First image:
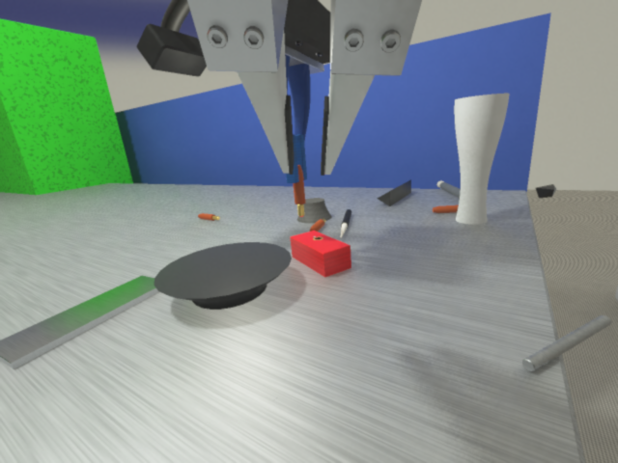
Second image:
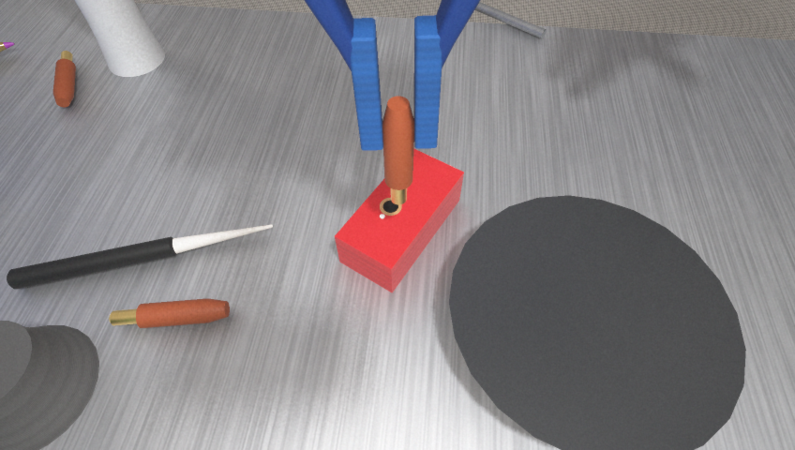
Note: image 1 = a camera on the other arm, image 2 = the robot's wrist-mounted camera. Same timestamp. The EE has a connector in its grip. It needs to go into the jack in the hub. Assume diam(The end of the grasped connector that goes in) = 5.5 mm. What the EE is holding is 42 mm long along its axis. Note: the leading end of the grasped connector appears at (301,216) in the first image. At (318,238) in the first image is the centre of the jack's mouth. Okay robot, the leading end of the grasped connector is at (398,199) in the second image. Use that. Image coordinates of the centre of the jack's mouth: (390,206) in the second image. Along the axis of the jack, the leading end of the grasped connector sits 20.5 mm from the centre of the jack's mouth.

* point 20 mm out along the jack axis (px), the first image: (316,216)
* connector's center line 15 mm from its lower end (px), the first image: (299,198)
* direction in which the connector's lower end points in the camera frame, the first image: [0.08, 0.95, 0.30]
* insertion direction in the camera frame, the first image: [0.08, 0.95, 0.30]
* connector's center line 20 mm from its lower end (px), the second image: (398,160)
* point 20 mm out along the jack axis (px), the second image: (389,173)
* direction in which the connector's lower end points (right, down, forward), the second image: [0.01, 0.57, 0.82]
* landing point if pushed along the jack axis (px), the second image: (399,232)
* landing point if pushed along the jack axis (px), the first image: (303,238)
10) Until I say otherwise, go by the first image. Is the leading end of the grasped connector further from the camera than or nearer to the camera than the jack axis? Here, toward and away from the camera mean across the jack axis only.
further
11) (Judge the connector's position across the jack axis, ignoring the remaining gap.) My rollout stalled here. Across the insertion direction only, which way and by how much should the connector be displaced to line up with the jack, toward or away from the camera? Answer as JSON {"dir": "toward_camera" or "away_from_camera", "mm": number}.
{"dir": "toward_camera", "mm": 3}
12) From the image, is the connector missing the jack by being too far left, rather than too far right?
Yes
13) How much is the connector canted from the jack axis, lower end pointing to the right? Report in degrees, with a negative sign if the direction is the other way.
0
